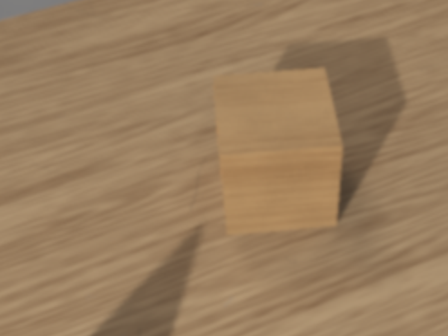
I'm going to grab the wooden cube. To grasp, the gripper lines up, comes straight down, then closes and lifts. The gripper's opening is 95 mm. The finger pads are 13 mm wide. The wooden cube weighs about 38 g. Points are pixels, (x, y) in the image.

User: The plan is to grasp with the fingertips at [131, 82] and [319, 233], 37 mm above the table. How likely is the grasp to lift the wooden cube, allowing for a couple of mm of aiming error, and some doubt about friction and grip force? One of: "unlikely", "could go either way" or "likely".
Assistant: unlikely
